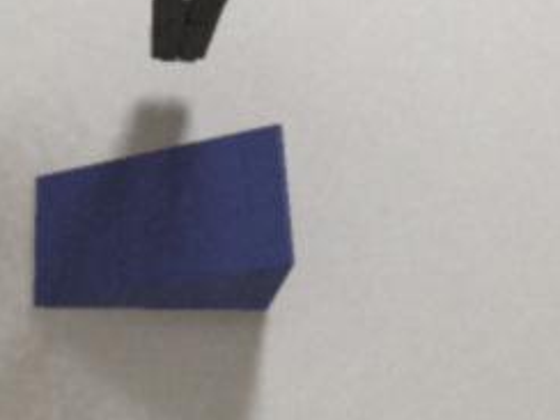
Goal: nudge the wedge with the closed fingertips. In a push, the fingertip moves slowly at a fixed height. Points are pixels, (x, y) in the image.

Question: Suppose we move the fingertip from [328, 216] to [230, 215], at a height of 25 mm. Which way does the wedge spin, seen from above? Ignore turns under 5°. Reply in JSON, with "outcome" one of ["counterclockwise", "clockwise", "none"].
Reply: {"outcome": "none"}
